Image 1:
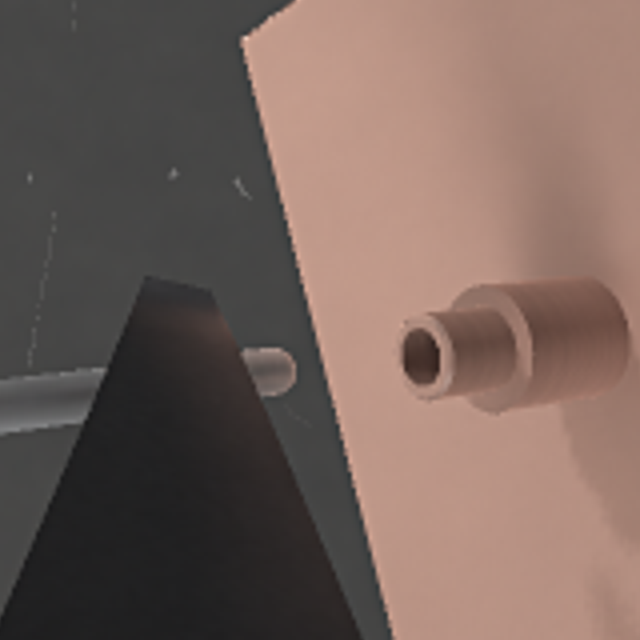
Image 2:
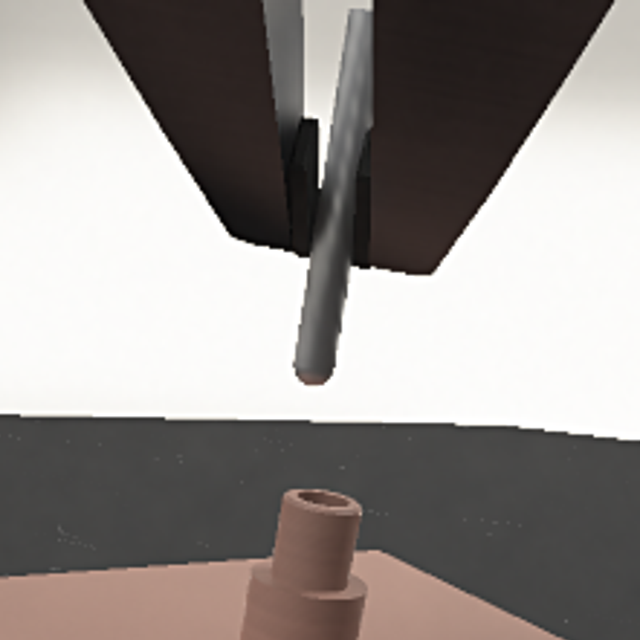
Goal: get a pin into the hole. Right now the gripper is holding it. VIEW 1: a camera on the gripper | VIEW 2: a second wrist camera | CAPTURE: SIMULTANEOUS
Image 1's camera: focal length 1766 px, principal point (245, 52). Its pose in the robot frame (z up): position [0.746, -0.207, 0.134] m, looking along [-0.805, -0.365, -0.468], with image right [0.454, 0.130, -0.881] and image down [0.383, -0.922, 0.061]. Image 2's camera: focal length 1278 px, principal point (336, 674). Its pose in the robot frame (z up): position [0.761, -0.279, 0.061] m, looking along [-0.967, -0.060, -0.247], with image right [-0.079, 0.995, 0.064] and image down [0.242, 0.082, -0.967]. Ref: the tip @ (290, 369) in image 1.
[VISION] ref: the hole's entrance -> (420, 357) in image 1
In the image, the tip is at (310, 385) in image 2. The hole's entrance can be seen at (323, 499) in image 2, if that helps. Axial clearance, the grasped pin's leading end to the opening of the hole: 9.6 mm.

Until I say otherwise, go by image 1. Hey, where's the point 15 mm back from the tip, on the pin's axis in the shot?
(152, 387)

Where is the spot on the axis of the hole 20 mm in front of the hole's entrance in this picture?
(244, 380)

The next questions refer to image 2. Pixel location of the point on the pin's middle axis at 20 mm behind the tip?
(345, 173)

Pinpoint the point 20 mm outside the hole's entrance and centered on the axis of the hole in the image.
(359, 290)

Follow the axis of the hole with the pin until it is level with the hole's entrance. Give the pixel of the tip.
(295, 479)

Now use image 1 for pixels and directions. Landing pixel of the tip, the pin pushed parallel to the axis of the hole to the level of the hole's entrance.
(371, 358)

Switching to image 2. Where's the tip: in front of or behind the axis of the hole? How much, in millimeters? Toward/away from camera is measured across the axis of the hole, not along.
6.2 mm behind

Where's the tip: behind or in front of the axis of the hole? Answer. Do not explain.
behind
